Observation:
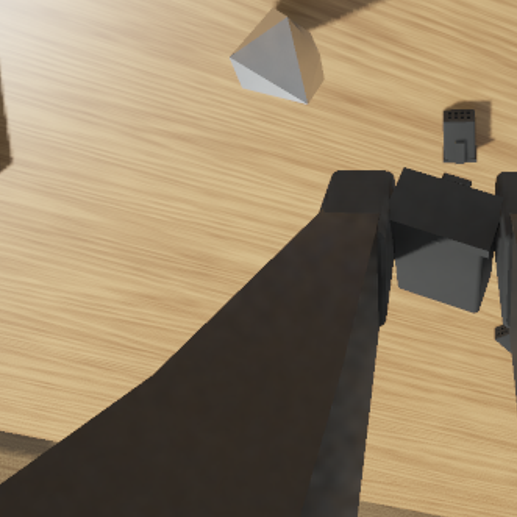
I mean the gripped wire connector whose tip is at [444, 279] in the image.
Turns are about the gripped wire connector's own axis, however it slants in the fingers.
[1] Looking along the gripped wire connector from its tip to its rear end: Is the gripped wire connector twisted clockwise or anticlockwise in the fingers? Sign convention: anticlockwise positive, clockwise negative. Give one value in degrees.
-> 19
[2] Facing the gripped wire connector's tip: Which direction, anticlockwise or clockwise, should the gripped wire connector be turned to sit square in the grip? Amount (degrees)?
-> 19° clockwise
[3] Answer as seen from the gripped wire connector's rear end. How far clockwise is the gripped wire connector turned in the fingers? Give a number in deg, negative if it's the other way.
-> 19
